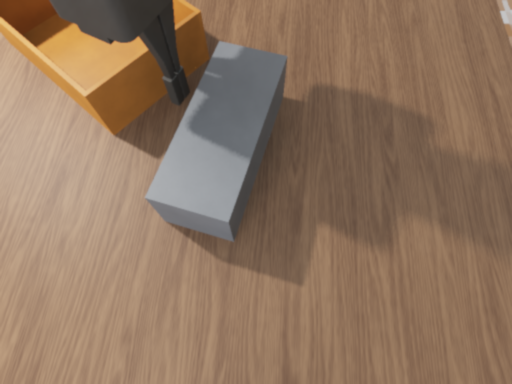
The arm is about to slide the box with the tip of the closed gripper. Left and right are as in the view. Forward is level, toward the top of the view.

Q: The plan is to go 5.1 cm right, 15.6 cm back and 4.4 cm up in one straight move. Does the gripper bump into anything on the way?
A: Yes.
